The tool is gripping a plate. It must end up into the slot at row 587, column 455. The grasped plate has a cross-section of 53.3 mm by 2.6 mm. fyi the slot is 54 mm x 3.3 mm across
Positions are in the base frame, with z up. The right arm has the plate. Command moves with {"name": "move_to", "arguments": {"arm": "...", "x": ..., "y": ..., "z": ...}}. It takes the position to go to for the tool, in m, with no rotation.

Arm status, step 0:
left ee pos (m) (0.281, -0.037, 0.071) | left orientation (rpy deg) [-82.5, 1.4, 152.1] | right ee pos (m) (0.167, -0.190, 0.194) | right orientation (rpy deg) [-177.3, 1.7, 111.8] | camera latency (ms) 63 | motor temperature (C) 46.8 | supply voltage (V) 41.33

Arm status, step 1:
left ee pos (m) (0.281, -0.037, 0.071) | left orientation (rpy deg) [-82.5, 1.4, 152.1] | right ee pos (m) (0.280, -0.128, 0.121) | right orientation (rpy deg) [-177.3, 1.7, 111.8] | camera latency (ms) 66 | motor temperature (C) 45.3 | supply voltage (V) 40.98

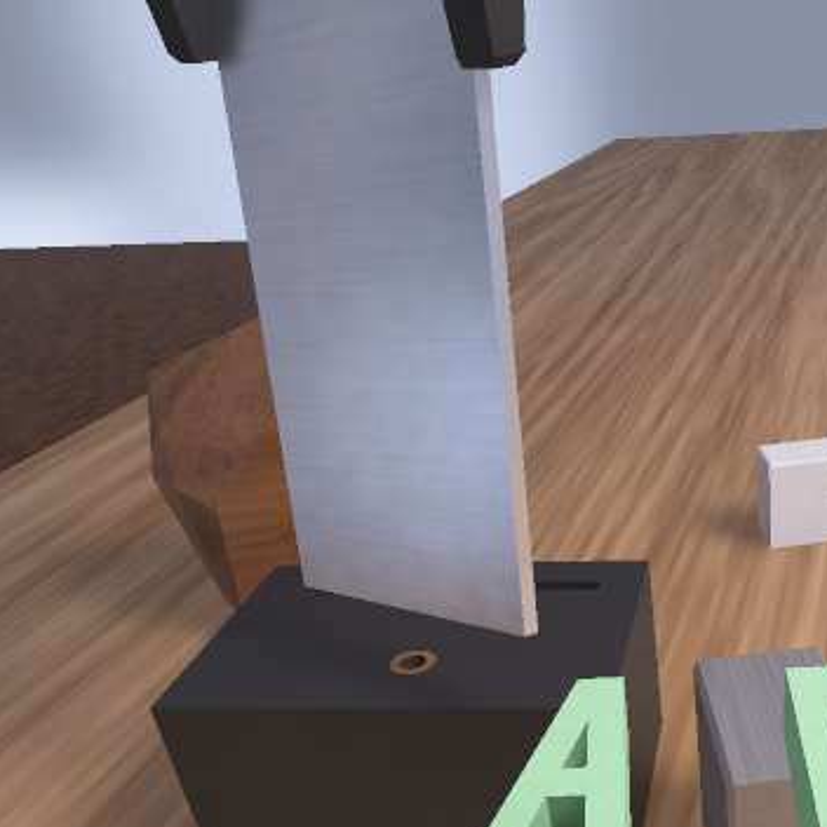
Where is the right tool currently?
(0.280, -0.128, 0.121)

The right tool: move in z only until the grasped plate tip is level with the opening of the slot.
{"name": "move_to", "arguments": {"arm": "right", "x": 0.280, "y": -0.128, "z": 0.109}}
